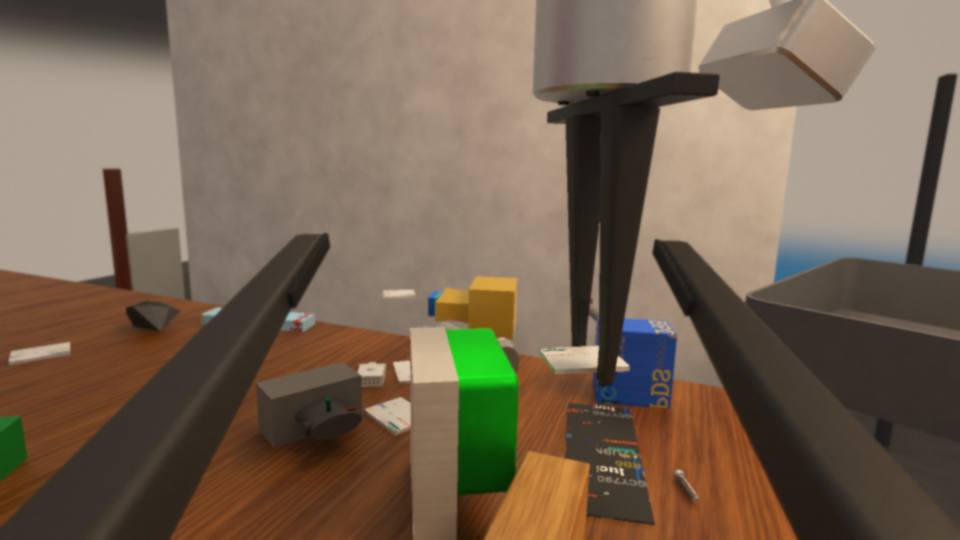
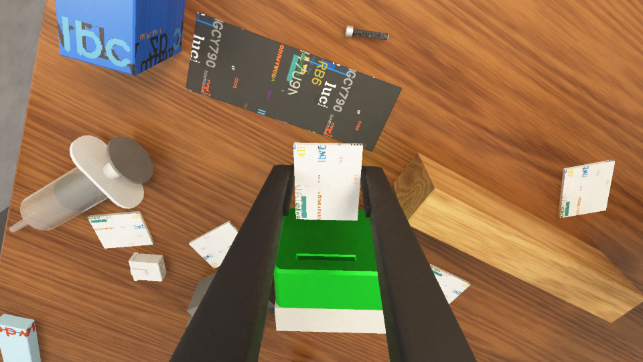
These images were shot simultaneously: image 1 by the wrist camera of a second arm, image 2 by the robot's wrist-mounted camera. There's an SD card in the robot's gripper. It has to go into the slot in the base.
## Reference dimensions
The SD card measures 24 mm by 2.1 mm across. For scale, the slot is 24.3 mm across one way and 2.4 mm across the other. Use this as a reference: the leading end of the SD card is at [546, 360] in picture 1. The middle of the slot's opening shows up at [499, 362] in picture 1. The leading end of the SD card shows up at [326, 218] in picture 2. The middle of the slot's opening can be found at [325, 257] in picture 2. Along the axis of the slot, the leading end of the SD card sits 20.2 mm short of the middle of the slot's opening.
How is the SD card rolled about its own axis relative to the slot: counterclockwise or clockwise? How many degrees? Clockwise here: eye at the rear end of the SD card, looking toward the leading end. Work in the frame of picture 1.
0°
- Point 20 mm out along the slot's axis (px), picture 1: [546, 360]
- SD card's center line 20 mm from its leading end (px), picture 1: [591, 358]
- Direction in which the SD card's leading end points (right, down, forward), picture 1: [-0.99, 0.01, -0.15]
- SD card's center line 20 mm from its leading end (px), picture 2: [327, 174]
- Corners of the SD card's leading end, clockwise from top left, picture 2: [296, 216], [357, 217], [357, 220], [296, 219]
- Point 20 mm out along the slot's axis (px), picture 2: [326, 218]
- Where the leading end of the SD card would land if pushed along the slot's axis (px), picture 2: [325, 257]
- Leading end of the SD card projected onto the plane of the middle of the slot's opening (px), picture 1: [499, 362]
